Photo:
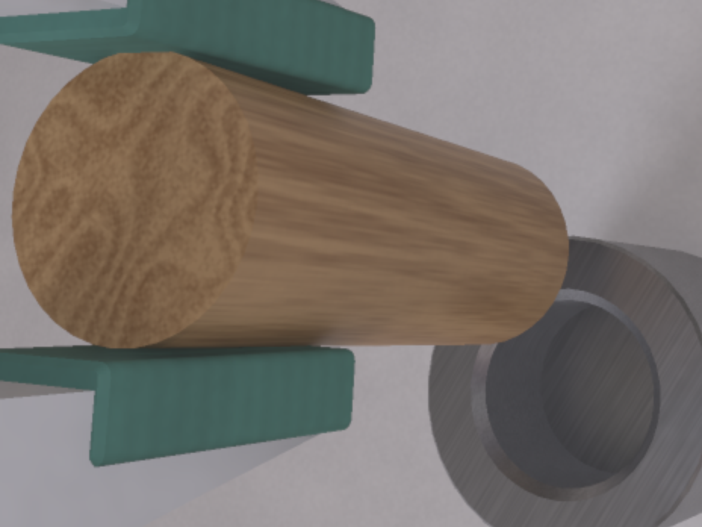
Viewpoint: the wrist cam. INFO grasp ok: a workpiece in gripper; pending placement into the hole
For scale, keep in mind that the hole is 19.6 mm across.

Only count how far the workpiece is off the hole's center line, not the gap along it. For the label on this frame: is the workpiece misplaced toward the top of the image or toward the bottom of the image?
Top
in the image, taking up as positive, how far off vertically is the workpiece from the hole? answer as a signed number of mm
+15 mm
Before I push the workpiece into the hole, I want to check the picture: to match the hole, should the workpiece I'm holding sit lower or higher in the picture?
lower
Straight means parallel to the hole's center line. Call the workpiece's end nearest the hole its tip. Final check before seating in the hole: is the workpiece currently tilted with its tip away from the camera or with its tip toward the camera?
It is tilted with its tip 3° away from the camera.
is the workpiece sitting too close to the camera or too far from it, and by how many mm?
too far from the camera, 6 mm
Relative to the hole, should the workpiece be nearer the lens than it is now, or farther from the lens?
Nearer
